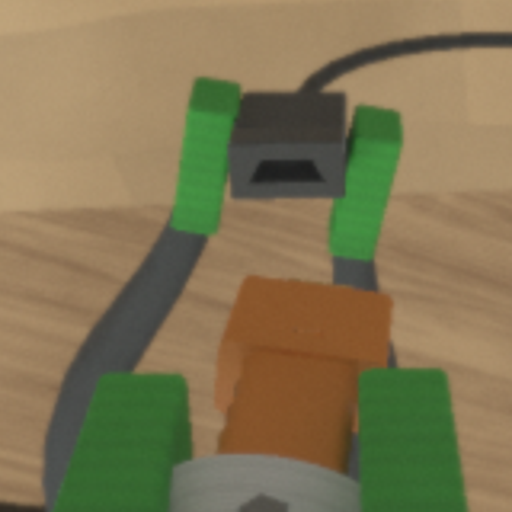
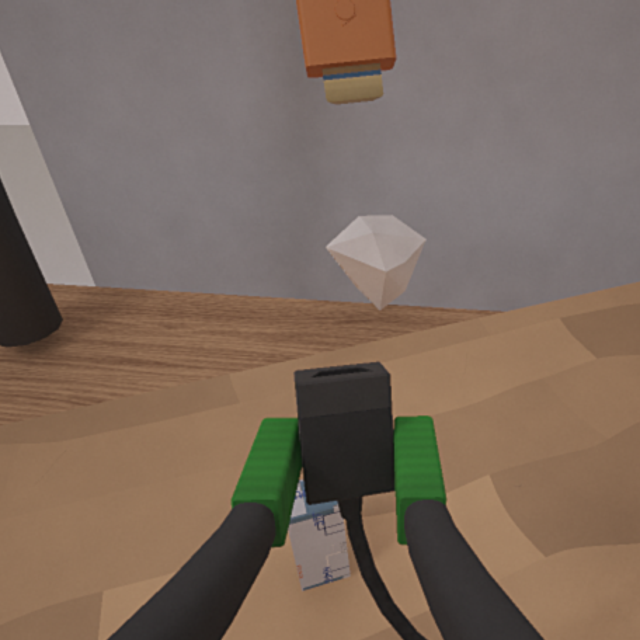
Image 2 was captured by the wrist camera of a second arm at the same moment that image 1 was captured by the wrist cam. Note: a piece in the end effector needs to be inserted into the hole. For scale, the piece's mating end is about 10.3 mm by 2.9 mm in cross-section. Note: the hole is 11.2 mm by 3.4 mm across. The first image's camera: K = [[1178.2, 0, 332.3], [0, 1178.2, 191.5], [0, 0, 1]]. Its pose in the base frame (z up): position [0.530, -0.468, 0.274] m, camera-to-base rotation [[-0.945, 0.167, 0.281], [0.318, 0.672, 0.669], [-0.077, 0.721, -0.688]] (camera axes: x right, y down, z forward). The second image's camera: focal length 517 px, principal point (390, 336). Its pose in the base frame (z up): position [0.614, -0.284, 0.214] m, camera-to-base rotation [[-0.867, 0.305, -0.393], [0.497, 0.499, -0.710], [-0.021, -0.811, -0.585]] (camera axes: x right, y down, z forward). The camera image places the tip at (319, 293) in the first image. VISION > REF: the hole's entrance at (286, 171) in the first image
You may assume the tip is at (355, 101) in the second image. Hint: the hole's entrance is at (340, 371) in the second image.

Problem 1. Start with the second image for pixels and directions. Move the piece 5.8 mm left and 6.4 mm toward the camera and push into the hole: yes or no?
No. Swing the piece's back end 4° right, pivoting on its tip. Turn it 7° counterclockwise, as seen from its back end. Then make that move, and guide it straight in.
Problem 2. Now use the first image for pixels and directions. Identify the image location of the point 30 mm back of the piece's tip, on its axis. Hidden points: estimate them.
(283, 458)
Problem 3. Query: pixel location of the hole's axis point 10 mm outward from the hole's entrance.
(282, 198)
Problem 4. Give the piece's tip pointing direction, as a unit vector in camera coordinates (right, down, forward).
[0.10, -0.39, 0.91]
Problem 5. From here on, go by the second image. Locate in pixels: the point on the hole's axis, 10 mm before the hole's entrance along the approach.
(337, 319)
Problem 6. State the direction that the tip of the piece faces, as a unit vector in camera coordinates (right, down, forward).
[0.12, 0.97, 0.23]
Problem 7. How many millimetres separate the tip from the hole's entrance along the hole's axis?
48.9 mm
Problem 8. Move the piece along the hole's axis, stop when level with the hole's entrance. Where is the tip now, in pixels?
(370, 360)
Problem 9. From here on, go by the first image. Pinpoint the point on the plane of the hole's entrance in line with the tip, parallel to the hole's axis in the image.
(330, 136)
